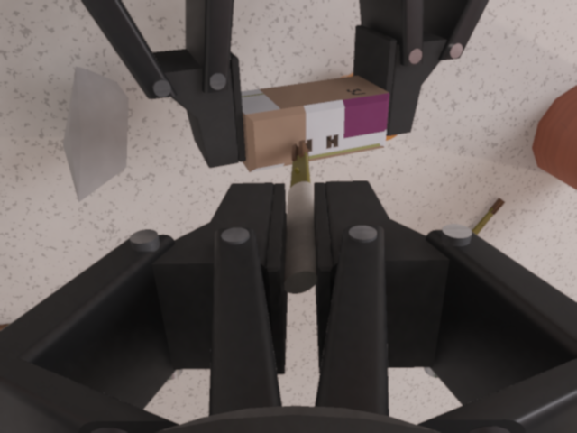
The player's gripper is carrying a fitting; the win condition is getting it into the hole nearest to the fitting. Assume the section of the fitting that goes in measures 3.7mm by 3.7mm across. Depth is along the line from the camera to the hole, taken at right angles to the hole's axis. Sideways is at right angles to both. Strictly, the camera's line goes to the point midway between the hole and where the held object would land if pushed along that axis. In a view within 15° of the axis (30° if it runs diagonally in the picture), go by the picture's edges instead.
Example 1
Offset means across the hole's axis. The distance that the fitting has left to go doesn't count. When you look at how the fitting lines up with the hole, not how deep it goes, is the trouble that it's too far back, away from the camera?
No
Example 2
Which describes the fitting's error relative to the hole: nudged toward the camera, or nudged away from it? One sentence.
It's nudged toward the camera.
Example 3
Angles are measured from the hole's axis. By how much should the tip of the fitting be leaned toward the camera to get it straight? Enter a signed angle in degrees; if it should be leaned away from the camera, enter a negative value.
16°
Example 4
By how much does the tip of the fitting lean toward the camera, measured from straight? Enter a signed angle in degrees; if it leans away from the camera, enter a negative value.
-16°
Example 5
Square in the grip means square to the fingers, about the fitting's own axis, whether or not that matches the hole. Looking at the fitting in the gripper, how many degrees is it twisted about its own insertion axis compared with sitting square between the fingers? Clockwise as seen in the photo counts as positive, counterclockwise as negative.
-29°
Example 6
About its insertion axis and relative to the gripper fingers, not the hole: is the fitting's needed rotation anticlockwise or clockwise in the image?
clockwise
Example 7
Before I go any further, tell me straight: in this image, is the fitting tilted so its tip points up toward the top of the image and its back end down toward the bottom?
Yes
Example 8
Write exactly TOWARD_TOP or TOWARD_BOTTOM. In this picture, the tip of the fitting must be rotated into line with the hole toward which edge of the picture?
TOWARD_BOTTOM
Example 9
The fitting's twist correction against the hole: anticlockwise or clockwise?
The twist correction is clockwise.
